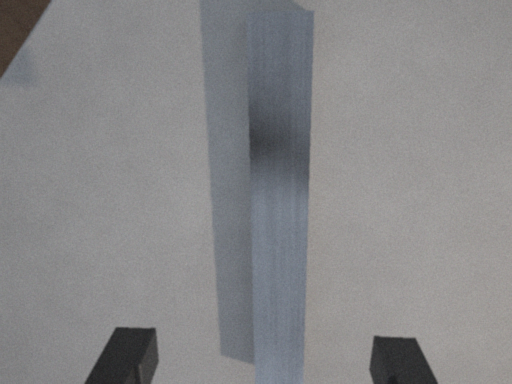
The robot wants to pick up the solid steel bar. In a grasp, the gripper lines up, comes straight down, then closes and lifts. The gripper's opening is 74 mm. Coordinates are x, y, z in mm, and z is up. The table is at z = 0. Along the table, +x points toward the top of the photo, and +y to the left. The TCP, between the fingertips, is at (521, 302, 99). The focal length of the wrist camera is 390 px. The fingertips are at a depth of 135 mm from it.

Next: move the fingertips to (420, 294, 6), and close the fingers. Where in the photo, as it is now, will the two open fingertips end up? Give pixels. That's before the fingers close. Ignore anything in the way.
(221, 368) and (333, 373)

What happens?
It swings in the fingers, since they grip too far from its center of mass.

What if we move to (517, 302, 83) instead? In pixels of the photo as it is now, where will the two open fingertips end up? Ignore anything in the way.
(169, 322) and (360, 329)

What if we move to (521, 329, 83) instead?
(101, 312) and (290, 319)

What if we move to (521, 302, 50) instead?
(186, 270) and (345, 275)

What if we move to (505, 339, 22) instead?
(131, 267) and (265, 271)
